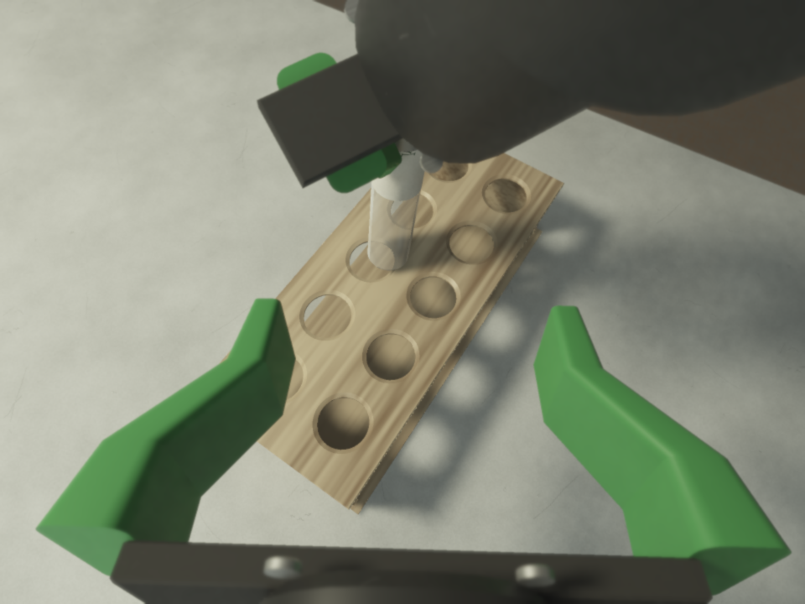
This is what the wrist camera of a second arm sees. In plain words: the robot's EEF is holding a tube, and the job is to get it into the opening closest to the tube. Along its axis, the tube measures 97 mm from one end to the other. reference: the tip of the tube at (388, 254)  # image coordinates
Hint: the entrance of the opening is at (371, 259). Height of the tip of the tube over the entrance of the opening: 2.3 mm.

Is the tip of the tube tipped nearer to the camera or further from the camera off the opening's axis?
nearer

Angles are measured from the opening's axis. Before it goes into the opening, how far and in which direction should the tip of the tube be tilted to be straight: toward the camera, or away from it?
3° away from the camera

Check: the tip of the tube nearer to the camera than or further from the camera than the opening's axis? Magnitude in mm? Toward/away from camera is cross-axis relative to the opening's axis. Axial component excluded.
further, 0.6 mm

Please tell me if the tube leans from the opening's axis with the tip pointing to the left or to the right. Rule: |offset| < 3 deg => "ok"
left

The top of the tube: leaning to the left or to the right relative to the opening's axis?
right
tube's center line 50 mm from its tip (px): (397, 176)
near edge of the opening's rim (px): (373, 279)
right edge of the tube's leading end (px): (406, 253)
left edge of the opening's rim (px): (349, 260)
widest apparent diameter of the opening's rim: 45 px
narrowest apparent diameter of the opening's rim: 39 px
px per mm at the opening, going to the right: 2.2
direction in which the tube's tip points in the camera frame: [-0.10, 0.47, 0.88]
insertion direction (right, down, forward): [-0.01, 0.43, 0.90]
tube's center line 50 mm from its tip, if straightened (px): (384, 182)
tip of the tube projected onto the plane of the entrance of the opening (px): (388, 256)
